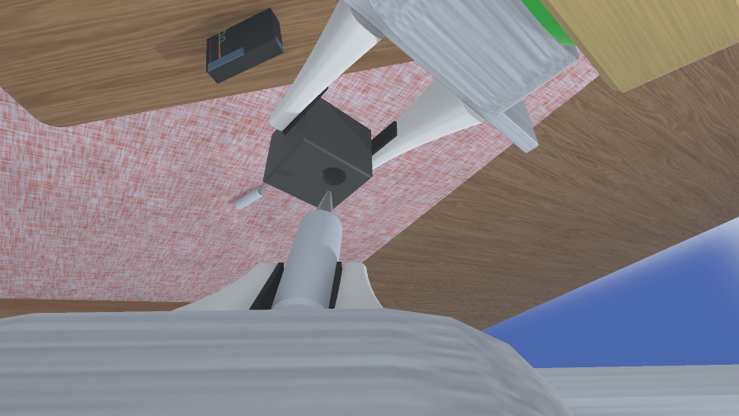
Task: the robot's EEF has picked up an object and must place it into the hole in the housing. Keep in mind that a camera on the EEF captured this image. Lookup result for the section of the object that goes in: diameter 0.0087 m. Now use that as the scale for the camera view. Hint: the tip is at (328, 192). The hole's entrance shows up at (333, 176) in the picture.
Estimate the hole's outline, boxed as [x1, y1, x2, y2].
[320, 167, 346, 185]
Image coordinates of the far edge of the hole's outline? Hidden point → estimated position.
(333, 185)
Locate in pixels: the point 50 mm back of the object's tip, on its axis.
(311, 268)
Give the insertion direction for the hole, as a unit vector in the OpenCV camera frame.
[-0.02, -0.78, 0.63]
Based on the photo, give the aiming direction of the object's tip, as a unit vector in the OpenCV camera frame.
[0.00, -0.44, 0.90]
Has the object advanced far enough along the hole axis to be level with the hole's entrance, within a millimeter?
No
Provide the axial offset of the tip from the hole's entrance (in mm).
8.1 mm
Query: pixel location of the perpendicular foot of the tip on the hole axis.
(332, 192)
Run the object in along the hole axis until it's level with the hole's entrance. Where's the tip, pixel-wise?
(329, 177)
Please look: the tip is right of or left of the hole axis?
Left
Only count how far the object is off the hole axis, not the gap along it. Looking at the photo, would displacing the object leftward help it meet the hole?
No
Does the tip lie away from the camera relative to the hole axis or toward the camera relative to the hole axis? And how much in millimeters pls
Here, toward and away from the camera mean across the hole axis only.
Away, 0.5 mm
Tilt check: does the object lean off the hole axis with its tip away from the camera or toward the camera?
Away
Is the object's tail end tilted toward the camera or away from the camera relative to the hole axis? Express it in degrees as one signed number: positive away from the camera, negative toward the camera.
-25
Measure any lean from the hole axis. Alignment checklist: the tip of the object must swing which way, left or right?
left
